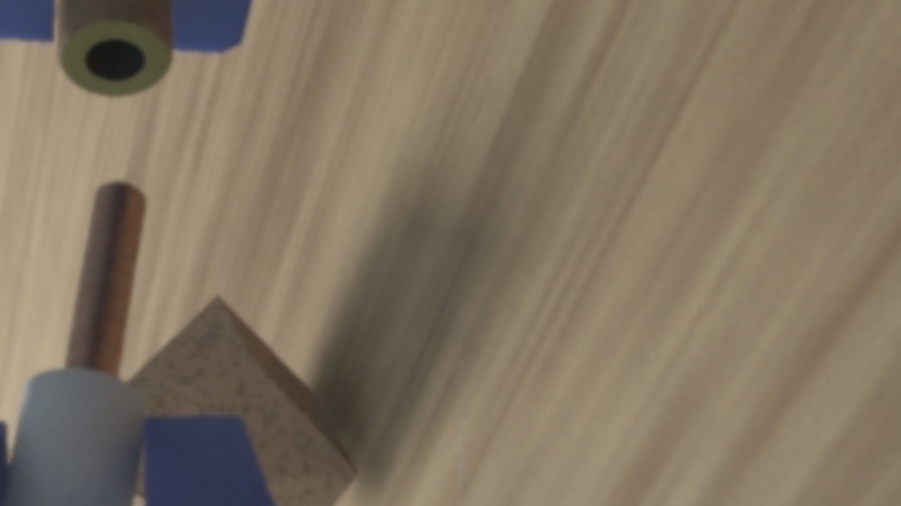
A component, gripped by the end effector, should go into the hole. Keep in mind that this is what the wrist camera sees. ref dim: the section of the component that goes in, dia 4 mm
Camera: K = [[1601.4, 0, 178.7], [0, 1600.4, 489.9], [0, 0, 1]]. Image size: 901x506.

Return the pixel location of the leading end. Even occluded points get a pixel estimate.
[122, 191]
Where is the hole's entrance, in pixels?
[115, 59]
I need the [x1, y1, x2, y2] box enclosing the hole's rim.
[84, 38, 145, 80]
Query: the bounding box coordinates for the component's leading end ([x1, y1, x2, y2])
[103, 180, 140, 202]
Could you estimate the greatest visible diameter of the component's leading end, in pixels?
37 px
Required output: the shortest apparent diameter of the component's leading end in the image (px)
21 px
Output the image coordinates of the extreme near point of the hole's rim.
[114, 38]
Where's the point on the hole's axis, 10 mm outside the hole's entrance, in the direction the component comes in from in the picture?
[116, 161]
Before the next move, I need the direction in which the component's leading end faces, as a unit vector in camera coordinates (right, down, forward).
[0.13, -0.90, 0.42]
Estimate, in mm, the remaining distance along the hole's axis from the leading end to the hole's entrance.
11.9 mm
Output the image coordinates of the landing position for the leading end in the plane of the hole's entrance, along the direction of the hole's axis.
[120, 71]
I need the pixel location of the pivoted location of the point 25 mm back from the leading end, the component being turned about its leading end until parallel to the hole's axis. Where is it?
[125, 485]
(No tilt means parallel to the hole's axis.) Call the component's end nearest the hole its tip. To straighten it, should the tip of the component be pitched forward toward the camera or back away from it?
The tip should be pitched back away from the camera.
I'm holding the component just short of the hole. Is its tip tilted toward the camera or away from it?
Toward the camera.
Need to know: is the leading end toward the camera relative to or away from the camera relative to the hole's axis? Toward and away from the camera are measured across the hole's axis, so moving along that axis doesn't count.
Away
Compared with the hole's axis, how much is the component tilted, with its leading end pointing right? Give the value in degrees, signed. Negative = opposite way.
9
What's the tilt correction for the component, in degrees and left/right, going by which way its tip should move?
9° left
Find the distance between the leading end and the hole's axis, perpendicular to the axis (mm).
1.3 mm
